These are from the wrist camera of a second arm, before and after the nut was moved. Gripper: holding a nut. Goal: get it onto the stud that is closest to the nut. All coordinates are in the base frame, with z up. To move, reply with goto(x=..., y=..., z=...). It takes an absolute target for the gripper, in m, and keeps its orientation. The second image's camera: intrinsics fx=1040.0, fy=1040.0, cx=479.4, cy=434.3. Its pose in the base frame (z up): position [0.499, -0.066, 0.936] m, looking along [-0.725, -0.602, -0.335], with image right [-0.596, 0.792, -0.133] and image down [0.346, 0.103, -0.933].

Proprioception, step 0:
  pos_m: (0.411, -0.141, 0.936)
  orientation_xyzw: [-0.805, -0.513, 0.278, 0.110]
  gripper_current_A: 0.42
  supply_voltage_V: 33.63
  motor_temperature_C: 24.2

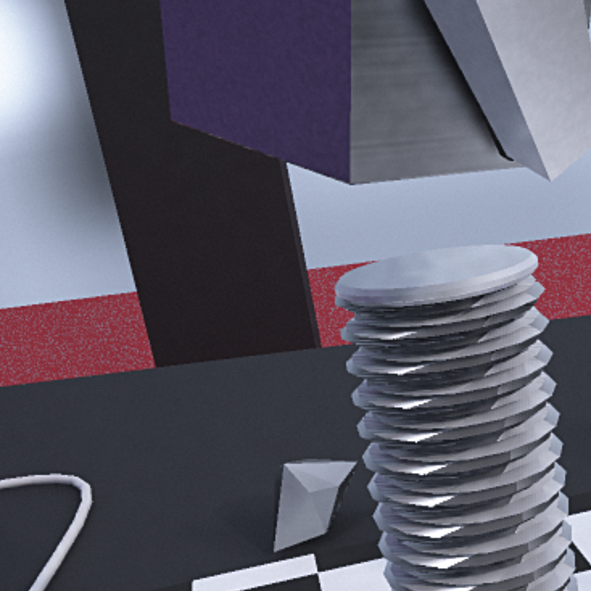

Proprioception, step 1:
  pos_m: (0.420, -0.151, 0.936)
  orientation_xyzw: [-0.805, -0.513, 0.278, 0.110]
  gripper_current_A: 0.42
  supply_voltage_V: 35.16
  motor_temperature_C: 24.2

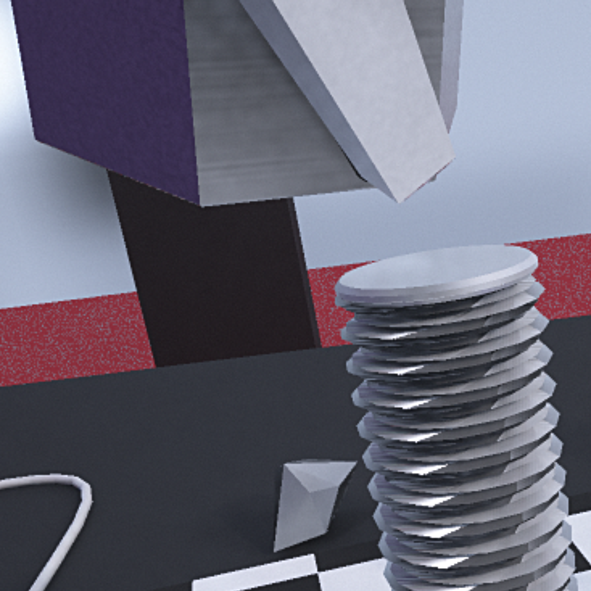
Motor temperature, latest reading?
24.2 C
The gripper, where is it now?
(0.420, -0.151, 0.936)
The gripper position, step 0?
(0.411, -0.141, 0.936)
